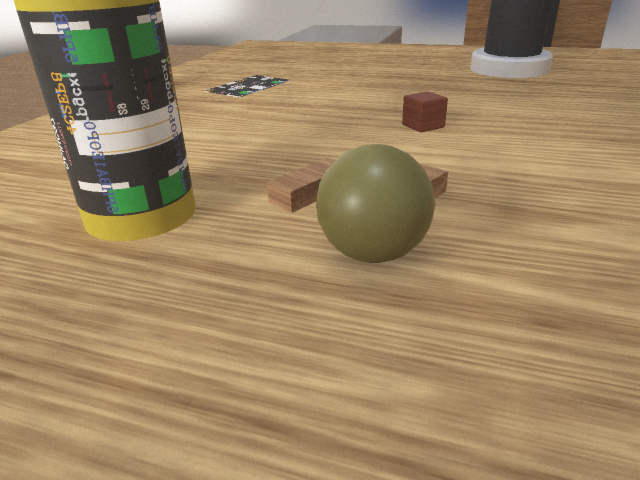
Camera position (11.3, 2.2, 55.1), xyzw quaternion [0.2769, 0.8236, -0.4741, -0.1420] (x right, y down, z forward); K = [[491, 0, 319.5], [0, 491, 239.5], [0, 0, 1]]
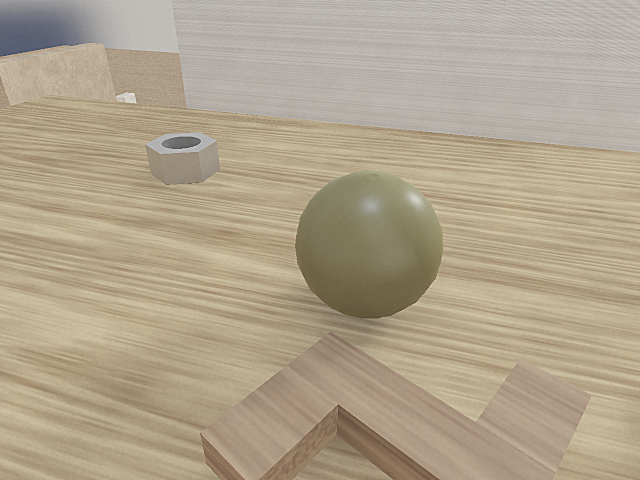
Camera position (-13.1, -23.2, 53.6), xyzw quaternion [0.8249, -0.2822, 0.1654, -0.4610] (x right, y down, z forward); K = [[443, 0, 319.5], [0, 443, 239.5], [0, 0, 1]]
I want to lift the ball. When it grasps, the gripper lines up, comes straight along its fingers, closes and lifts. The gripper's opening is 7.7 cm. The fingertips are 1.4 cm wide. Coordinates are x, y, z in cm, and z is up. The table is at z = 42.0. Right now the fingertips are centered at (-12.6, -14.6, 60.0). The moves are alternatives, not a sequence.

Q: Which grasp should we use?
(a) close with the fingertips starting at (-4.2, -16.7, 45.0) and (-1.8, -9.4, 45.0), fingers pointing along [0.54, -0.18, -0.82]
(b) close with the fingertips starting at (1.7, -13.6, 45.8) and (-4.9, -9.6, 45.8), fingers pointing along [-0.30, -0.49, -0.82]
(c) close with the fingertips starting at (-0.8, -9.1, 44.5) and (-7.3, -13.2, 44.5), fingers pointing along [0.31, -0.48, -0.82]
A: (a)

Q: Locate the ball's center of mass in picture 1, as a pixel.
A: (374, 204)

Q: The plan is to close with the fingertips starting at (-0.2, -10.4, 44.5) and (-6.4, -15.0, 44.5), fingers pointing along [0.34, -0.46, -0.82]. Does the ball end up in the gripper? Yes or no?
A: Yes

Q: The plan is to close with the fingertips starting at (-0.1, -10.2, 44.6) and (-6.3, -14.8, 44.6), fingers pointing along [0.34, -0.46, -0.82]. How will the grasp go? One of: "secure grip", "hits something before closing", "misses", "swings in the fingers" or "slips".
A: secure grip

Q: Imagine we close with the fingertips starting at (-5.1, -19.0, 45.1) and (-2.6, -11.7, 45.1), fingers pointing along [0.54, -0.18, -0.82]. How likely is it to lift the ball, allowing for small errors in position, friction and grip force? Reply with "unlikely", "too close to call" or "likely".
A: unlikely

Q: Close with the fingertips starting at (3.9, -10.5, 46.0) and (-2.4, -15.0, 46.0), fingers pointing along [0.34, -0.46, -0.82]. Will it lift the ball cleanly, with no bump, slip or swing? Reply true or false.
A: false

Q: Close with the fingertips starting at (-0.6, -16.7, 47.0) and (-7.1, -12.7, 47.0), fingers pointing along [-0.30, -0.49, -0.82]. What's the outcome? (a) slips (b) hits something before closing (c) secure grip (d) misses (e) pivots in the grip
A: a

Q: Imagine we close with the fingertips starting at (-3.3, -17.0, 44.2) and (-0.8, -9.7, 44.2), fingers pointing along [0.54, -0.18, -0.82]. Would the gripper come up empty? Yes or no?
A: No

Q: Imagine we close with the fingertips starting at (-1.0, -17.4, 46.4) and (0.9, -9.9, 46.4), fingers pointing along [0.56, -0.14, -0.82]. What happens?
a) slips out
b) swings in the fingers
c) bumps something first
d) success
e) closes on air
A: a

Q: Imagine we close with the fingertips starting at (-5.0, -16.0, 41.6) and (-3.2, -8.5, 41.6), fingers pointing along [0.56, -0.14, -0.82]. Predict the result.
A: A finger hits the Z-shaped piece on the way in.
